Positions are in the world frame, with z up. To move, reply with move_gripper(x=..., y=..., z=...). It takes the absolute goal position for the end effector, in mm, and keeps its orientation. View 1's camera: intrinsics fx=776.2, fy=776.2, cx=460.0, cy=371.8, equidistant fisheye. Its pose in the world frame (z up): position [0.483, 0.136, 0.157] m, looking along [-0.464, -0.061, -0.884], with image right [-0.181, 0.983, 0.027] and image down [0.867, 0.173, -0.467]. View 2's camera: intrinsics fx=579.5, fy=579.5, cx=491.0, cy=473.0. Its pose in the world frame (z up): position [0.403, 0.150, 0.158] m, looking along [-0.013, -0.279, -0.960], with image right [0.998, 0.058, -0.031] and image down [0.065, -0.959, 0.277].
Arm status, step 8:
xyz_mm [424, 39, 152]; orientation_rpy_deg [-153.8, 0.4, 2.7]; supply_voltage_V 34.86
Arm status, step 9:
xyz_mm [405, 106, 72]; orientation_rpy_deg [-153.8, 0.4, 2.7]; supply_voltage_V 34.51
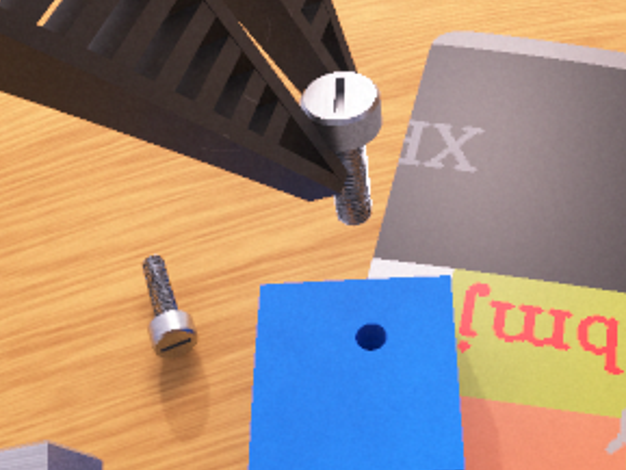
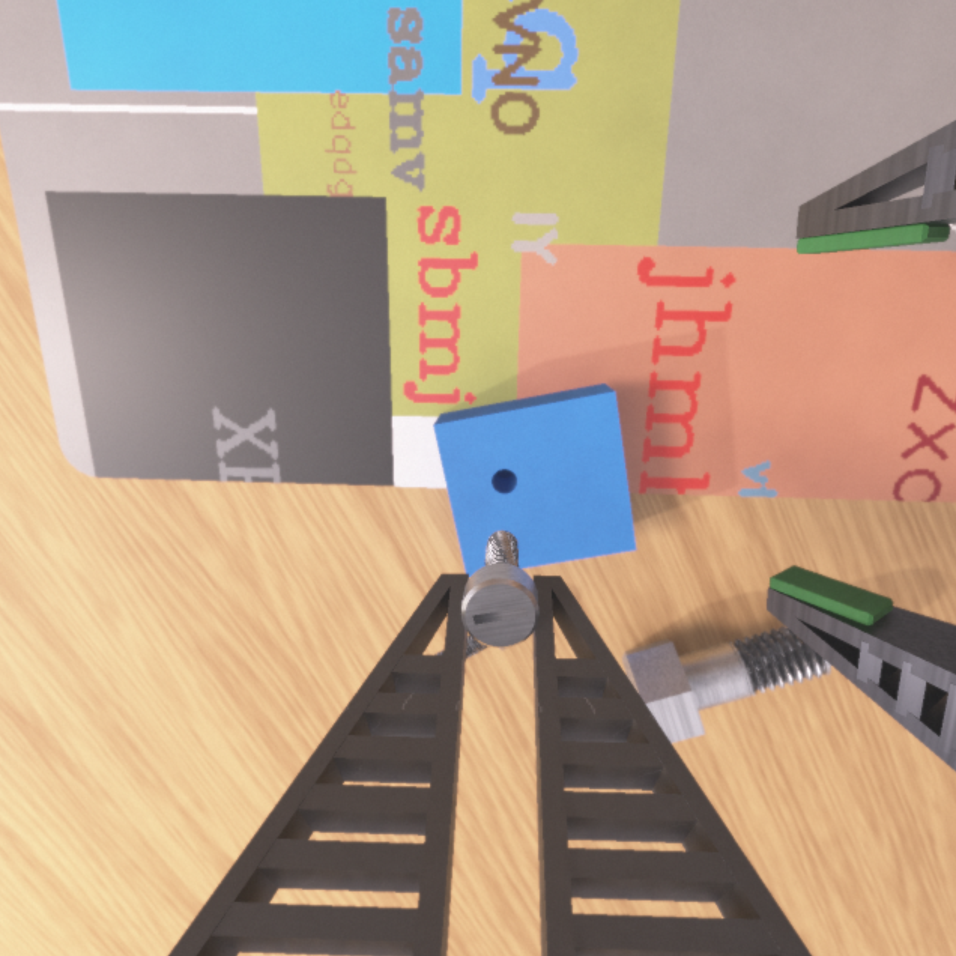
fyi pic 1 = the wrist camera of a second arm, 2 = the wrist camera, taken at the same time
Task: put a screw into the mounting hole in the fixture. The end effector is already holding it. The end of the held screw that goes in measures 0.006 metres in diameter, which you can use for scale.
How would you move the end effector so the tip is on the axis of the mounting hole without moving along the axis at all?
move_gripper(x=405, y=106, z=72)
